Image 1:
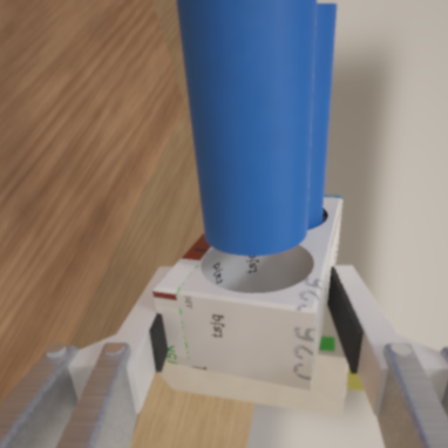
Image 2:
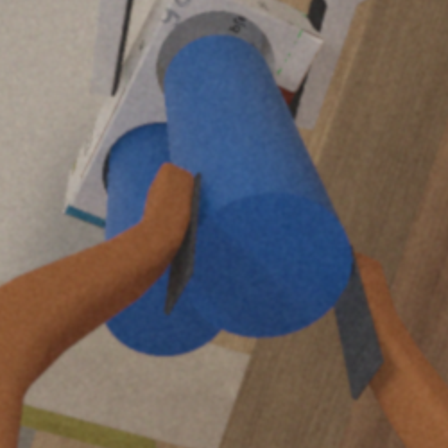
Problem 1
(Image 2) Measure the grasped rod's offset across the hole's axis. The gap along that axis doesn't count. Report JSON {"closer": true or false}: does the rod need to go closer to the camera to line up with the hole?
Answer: {"closer": true}
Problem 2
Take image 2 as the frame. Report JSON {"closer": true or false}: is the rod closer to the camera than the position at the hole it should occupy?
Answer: {"closer": false}
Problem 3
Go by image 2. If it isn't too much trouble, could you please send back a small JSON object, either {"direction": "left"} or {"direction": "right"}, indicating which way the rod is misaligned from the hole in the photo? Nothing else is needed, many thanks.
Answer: {"direction": "left"}
